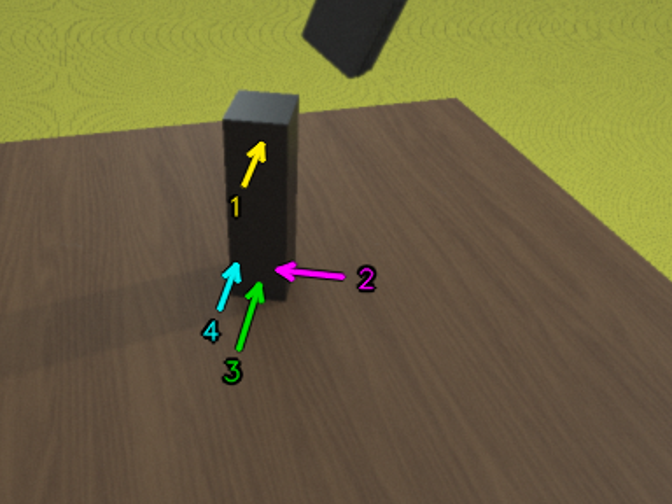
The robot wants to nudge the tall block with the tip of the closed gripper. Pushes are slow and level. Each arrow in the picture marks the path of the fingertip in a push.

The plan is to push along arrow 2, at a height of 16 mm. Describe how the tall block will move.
It slides, and turns clockwise by about 30° (seen from above).
